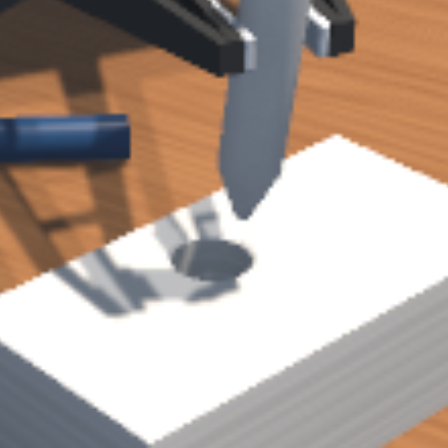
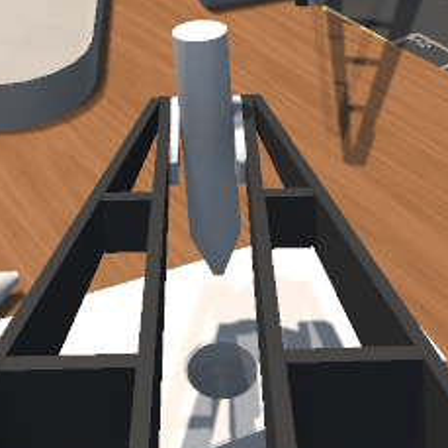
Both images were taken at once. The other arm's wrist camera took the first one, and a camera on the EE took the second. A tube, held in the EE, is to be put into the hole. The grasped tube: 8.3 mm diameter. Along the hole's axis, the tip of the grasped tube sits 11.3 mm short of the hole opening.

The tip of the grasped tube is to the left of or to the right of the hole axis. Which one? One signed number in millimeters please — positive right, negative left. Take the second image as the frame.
0
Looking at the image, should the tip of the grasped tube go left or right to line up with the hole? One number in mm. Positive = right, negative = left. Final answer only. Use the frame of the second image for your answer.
0
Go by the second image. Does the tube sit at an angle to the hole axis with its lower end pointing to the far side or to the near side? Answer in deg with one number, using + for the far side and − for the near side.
-5
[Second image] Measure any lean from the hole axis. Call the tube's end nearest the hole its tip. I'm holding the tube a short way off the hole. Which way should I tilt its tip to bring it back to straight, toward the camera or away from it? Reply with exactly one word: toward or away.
away
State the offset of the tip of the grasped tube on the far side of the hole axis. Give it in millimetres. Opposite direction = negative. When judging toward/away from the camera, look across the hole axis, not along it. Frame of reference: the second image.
8
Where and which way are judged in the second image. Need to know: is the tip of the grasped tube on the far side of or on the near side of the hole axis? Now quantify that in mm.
Far side, 8 mm
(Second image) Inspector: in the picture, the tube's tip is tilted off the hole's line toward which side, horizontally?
Right
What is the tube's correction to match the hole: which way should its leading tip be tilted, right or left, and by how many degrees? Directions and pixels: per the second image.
Left, 3 degrees
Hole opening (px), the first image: [211, 256]
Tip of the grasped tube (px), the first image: [242, 215]
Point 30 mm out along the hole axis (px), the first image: [218, 57]
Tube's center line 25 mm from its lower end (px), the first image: [268, 44]
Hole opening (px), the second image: [222, 367]
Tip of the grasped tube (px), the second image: [218, 271]
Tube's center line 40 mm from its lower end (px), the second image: [200, 43]
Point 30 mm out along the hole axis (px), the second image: [220, 209]
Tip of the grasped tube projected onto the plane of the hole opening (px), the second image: [219, 326]
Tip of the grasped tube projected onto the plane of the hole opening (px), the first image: [238, 288]
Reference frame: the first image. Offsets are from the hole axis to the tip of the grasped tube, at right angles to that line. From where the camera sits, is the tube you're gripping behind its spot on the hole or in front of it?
In front
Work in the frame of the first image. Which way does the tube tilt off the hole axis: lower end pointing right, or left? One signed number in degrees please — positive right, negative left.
-5
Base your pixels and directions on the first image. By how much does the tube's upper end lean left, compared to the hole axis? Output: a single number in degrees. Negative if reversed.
-5
